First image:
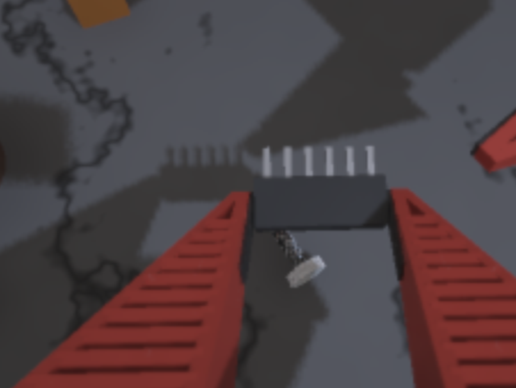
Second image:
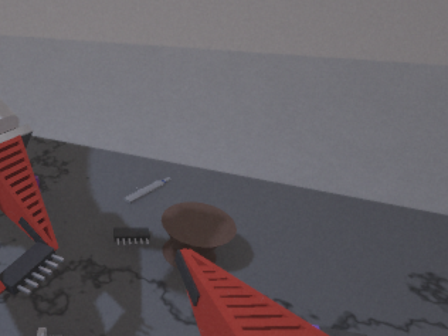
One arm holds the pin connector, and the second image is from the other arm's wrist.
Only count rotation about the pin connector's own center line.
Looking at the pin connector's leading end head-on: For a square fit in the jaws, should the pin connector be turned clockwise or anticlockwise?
Clockwise
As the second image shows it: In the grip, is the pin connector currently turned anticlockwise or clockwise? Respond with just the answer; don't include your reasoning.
Anticlockwise
